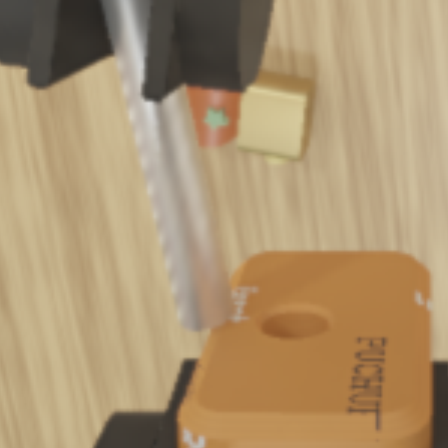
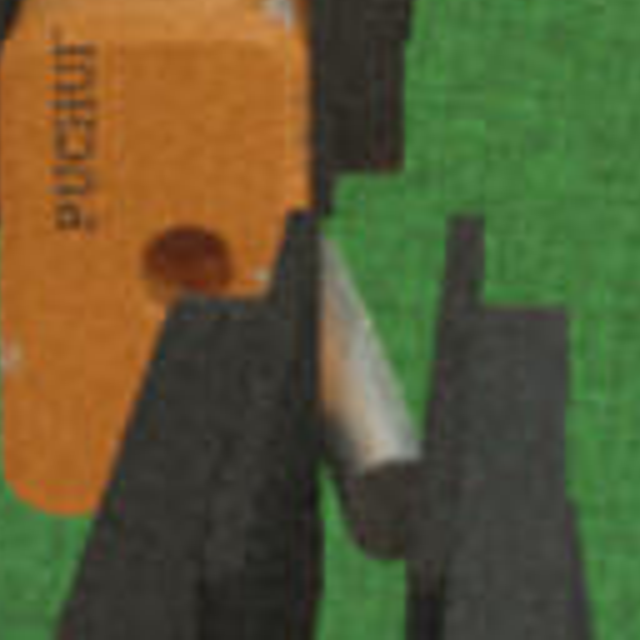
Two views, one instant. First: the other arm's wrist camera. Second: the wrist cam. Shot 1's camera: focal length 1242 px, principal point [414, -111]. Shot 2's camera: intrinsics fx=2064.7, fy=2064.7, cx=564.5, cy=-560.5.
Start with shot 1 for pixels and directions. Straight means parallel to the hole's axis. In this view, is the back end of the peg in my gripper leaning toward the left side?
Yes
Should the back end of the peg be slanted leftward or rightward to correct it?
It should be slanted rightward.
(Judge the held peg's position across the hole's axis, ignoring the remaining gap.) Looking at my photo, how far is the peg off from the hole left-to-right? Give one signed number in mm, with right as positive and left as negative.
-7 mm
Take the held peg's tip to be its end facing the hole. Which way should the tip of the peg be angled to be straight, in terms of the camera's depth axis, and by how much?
Toward the camera, 8°
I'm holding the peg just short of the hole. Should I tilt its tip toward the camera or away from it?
Toward the camera.
